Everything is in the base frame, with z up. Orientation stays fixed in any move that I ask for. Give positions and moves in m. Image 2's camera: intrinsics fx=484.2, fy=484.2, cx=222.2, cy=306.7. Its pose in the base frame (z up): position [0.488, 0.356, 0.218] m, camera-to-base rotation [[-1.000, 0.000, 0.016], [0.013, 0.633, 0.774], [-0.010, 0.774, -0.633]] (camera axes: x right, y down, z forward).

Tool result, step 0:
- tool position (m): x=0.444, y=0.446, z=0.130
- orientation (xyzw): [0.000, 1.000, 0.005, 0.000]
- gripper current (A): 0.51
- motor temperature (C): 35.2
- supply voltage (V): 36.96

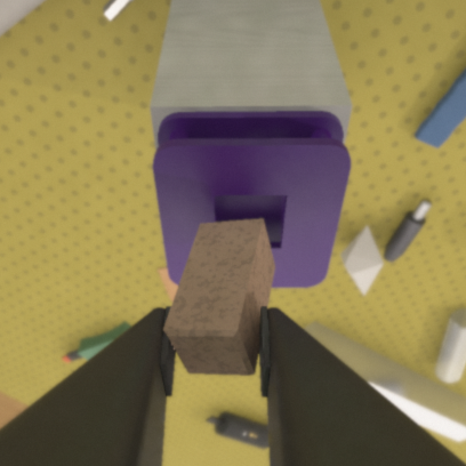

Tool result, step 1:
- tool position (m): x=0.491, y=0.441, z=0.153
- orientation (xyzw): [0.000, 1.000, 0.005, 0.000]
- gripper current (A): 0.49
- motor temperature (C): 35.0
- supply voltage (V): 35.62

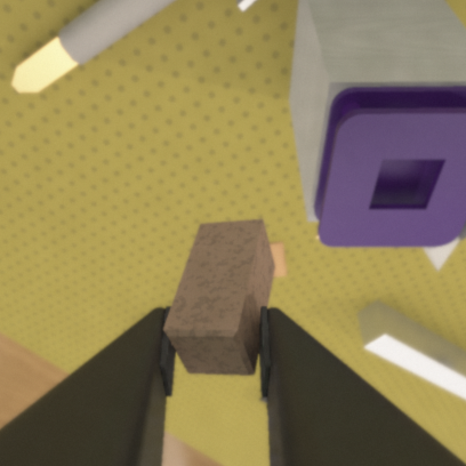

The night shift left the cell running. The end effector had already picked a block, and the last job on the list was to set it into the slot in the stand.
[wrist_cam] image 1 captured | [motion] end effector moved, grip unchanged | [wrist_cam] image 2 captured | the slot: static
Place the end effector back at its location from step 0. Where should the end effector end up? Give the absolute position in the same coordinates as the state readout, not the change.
x=0.444, y=0.446, z=0.130
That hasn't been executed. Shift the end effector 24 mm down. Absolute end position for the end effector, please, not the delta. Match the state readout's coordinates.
x=0.491, y=0.441, z=0.129
